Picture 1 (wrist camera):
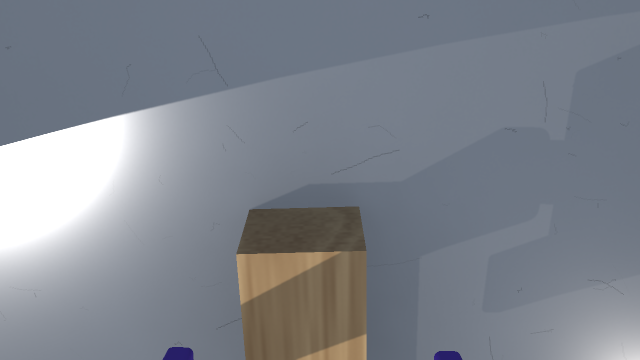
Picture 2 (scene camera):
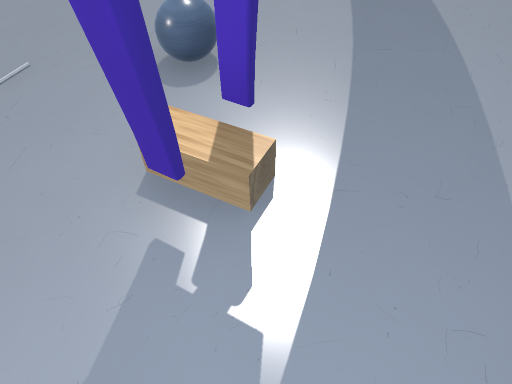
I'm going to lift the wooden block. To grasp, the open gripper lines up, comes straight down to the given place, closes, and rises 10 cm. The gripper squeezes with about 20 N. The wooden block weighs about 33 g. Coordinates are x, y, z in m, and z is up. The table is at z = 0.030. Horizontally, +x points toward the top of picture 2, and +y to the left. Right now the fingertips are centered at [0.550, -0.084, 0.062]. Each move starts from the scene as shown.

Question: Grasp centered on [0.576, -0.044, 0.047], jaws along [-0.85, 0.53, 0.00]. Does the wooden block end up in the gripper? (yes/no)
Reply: no

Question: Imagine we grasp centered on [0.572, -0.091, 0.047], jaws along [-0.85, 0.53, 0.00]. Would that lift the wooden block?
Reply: No

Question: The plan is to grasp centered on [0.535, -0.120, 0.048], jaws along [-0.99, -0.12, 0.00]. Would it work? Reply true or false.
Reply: false

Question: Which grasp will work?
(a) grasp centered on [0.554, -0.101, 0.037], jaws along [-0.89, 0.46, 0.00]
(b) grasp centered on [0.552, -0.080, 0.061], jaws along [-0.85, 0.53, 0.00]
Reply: (a)

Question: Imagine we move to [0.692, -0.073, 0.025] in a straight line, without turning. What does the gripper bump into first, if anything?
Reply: The wooden block

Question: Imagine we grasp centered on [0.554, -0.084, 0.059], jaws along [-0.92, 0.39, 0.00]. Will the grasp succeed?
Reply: No.

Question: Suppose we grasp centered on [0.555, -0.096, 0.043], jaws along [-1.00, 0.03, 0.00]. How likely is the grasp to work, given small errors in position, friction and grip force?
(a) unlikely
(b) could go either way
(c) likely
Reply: b

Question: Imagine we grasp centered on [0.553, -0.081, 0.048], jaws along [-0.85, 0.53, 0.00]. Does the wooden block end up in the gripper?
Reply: Yes.

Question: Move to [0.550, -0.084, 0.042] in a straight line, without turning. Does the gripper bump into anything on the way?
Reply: No.

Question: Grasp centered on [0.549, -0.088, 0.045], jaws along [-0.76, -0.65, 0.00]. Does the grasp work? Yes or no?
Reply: No
